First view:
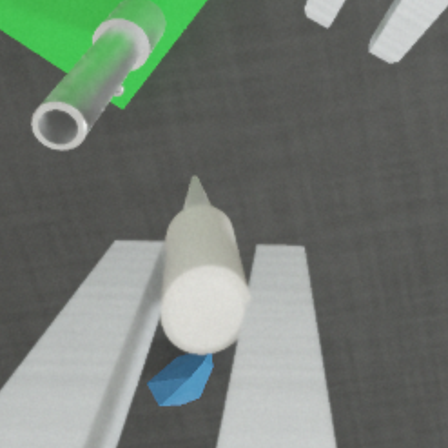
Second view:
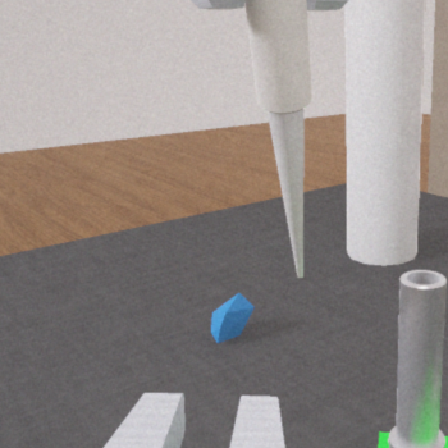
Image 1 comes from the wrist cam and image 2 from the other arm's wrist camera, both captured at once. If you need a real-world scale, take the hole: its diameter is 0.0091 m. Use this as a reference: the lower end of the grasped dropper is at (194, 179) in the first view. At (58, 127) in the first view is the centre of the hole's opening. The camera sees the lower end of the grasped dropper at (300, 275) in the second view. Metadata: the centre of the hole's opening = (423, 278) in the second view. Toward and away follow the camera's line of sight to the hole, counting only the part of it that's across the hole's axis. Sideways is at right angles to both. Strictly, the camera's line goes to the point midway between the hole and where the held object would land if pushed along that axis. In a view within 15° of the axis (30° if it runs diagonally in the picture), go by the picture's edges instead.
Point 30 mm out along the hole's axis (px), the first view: (2, 198)
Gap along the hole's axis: 3 mm
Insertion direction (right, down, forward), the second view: [0.00, 0.95, 0.31]
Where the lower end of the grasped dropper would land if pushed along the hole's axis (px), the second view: (300, 288)
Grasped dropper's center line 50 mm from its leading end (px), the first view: (199, 235)
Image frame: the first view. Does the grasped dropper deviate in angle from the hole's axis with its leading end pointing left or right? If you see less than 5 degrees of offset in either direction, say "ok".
ok
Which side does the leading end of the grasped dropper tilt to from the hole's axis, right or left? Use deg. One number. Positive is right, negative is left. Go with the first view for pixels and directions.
-1
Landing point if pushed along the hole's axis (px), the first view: (197, 171)
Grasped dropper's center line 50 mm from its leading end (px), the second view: (285, 104)
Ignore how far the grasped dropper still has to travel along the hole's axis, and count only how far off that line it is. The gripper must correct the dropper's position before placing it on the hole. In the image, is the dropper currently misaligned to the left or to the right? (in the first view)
To the right
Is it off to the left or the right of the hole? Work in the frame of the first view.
right
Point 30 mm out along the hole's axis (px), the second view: (427, 169)
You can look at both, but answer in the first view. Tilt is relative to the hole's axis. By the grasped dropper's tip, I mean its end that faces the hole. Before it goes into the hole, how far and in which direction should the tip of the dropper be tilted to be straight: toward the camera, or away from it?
23° toward the camera
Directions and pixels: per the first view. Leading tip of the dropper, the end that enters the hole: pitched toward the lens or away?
Away
